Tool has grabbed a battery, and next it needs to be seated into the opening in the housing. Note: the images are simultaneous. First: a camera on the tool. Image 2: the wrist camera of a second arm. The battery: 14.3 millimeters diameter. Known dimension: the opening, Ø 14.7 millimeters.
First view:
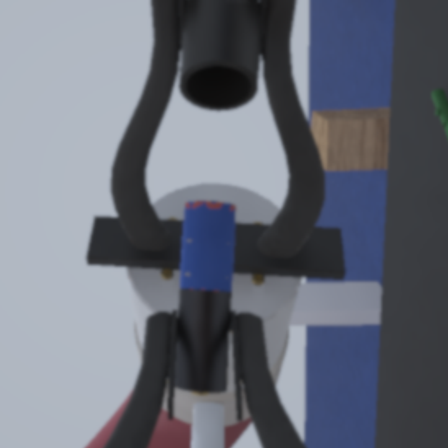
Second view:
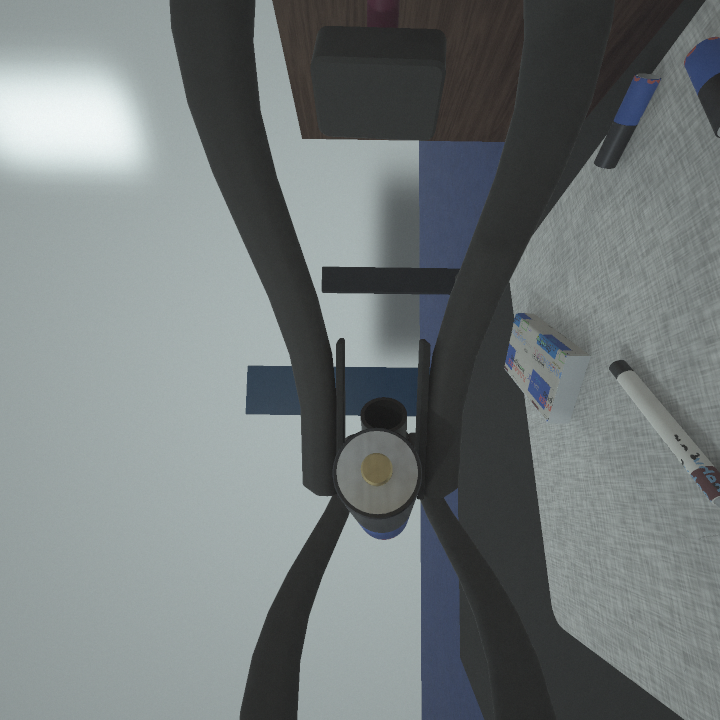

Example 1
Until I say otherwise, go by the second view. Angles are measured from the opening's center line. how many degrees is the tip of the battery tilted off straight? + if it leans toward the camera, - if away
-20°
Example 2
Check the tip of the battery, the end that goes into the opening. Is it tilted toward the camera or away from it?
Away from it
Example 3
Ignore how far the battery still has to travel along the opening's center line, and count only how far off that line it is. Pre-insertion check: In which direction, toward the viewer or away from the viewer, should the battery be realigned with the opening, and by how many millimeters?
Away from the viewer, 41.7 mm
